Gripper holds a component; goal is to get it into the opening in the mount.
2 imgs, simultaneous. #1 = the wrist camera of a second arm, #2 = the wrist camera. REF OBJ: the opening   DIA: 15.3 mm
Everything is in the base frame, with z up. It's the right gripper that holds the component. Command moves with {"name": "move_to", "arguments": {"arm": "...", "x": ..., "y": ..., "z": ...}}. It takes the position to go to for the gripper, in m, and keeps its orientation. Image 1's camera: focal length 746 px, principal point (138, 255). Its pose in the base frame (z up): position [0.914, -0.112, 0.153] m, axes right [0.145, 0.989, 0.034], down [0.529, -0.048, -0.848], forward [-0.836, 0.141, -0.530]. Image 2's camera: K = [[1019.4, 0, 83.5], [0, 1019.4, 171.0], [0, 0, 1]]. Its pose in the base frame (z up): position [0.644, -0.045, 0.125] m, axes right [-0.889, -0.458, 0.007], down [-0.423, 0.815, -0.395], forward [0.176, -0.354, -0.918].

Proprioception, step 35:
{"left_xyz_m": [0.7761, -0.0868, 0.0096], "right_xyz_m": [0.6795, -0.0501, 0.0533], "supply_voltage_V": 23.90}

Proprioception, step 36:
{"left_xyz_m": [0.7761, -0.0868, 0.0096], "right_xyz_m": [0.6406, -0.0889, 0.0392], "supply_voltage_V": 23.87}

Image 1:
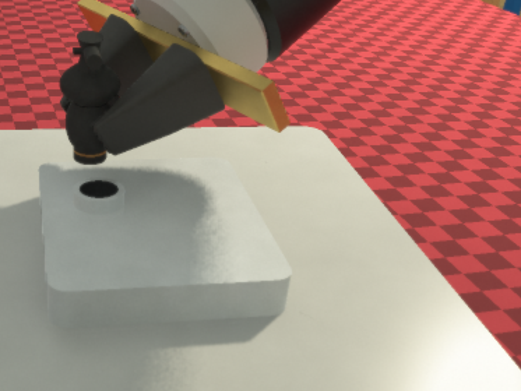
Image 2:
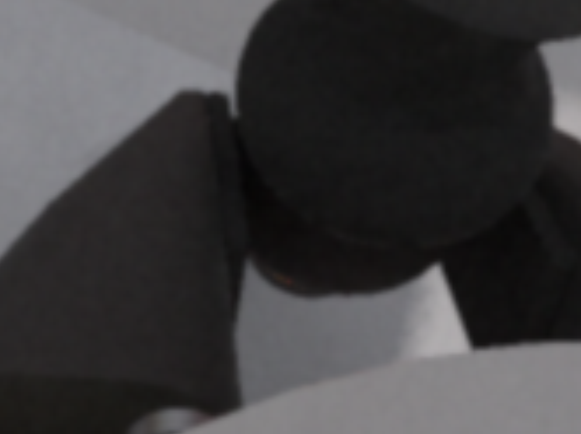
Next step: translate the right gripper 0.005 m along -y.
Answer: {"name": "move_to", "arguments": {"arm": "right", "x": 0.6406, "y": -0.0939, "z": 0.0392}}
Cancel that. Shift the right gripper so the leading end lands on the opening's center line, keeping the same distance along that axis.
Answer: {"name": "move_to", "arguments": {"arm": "right", "x": 0.6563, "y": -0.0869, "z": 0.0392}}
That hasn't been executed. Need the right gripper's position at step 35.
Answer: [0.6795, -0.0501, 0.0533]
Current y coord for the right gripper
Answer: -0.0889 m
